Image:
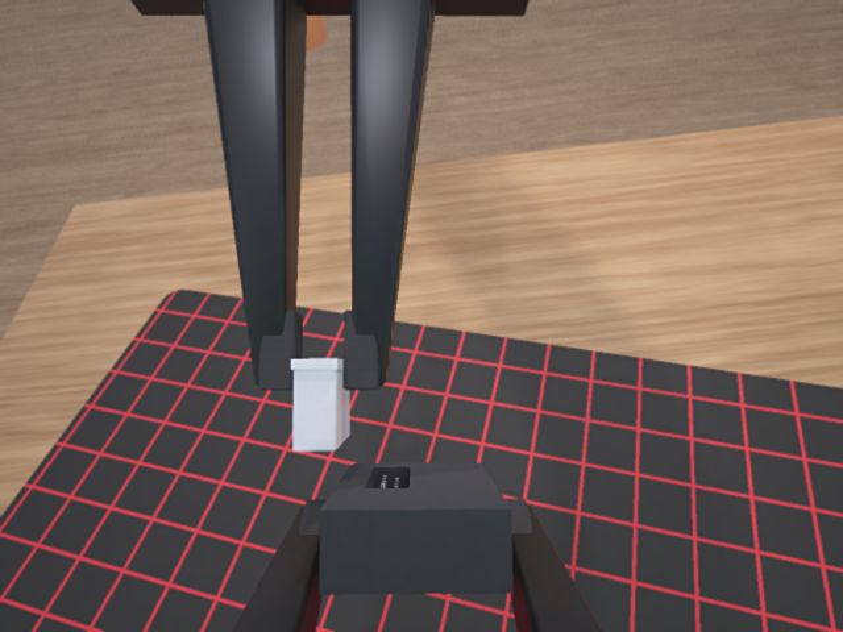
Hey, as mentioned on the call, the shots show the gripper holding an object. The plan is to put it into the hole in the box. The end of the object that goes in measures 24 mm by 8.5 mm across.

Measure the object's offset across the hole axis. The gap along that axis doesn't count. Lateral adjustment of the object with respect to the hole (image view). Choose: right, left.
Right
